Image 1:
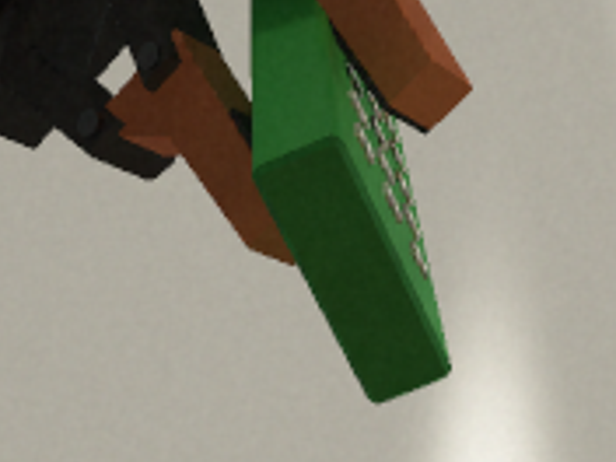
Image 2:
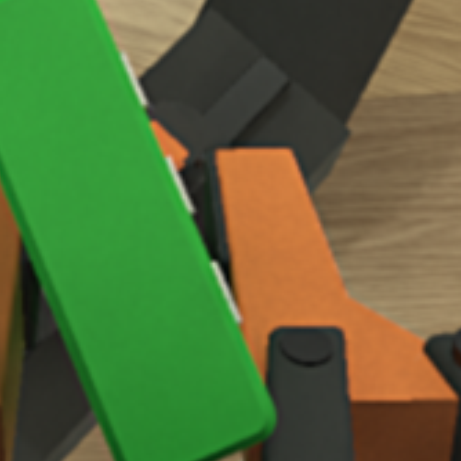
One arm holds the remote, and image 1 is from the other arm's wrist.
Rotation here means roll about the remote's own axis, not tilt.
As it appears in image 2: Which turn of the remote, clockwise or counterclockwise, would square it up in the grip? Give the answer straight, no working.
Clockwise
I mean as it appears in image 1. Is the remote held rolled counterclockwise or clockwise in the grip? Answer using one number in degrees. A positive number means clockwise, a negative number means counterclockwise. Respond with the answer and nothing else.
23
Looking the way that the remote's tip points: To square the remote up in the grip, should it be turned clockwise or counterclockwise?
Clockwise
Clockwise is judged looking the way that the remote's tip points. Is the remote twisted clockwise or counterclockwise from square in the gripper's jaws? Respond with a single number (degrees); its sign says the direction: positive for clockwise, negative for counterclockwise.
-23
